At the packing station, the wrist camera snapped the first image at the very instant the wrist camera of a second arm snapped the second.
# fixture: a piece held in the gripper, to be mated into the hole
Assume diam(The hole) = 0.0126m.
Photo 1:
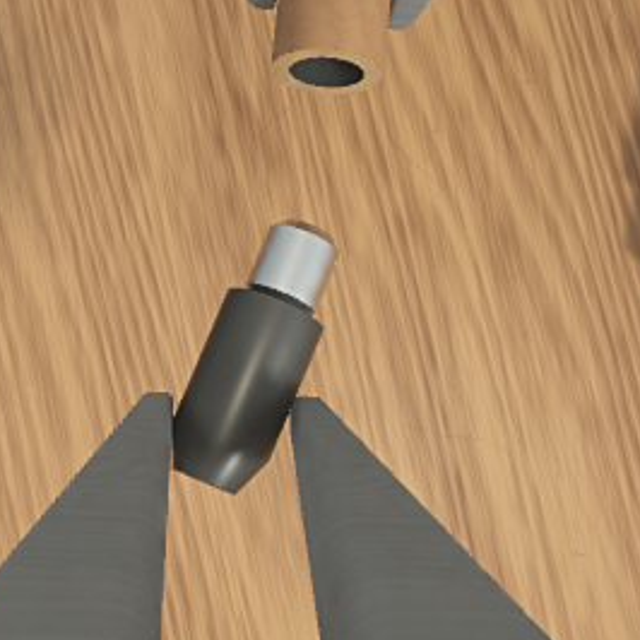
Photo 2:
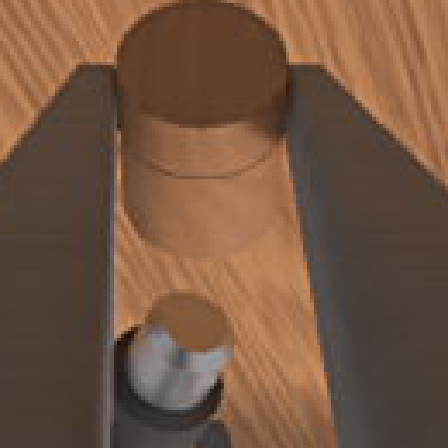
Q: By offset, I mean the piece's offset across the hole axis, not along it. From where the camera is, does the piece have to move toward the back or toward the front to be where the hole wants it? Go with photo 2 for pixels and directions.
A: back
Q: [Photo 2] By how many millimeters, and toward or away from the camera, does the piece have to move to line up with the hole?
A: 0.8 mm away from the camera.
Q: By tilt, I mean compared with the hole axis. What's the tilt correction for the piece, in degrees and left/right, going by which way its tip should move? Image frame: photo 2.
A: 17° left
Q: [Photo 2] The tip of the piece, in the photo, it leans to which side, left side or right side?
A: right
